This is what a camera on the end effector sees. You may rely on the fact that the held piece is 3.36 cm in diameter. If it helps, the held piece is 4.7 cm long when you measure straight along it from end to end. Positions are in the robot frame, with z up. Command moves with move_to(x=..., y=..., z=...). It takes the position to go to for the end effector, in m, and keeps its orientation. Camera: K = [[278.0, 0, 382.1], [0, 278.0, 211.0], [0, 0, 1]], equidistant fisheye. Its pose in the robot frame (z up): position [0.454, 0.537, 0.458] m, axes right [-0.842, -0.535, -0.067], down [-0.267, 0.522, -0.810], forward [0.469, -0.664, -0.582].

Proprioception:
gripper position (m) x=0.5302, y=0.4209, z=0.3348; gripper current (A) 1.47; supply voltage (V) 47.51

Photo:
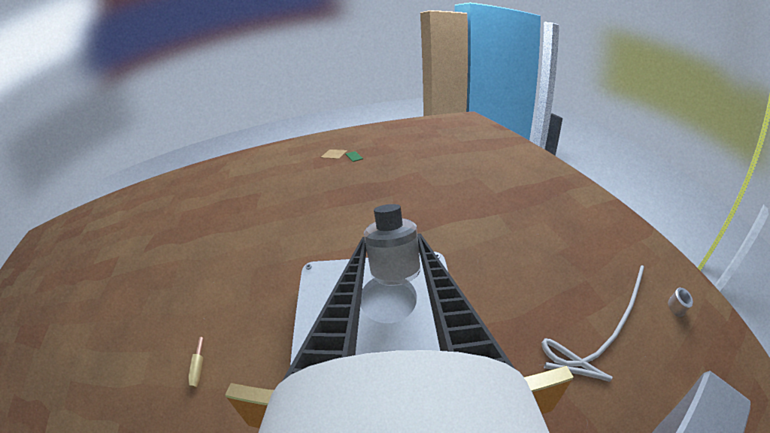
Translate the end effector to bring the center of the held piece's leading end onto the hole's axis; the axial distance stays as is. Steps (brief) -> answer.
Now at x=0.5302, y=0.4209, z=0.3348
Move by x=0.0013, y=0.0098, z=-0.0008
x: 0.5302 + 0.0013 = 0.5315
y: 0.4209 + 0.0098 = 0.4307
z: 0.3348 - 0.0008 = 0.3340
Answer: move_to(x=0.5315, y=0.4307, z=0.3340)
